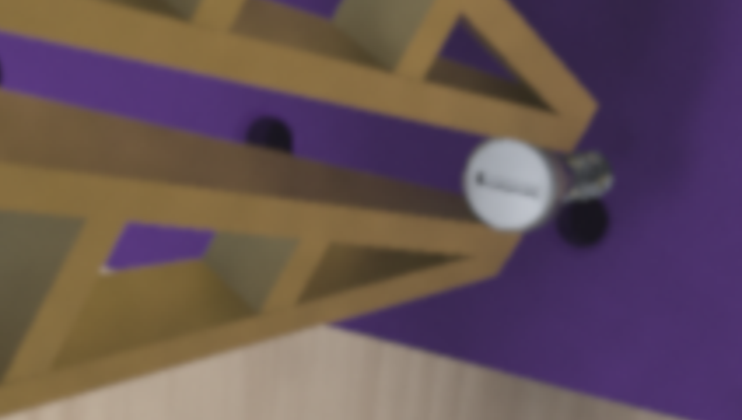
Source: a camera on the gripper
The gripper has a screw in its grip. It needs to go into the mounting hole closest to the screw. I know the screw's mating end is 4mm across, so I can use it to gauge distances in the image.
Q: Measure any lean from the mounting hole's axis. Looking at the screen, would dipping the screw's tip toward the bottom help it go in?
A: Yes

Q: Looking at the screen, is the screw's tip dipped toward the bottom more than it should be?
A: No

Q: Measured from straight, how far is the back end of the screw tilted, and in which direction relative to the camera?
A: 3°, toward the camera

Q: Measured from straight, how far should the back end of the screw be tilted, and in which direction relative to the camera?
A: 3°, away from the camera

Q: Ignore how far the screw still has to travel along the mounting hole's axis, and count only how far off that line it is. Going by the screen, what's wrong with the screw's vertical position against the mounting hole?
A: It's high

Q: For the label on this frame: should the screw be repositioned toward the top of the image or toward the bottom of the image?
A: Bottom

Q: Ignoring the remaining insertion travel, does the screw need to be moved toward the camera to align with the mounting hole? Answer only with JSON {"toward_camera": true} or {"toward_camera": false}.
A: {"toward_camera": false}
